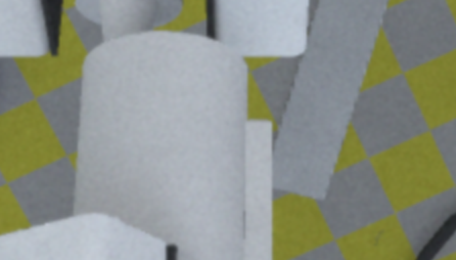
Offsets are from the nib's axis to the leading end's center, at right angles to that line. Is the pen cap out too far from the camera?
No
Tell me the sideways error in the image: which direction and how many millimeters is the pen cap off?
Right, 4.0 mm
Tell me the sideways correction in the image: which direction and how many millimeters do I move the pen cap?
Left, 4.0 mm
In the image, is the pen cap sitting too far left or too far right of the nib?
Right
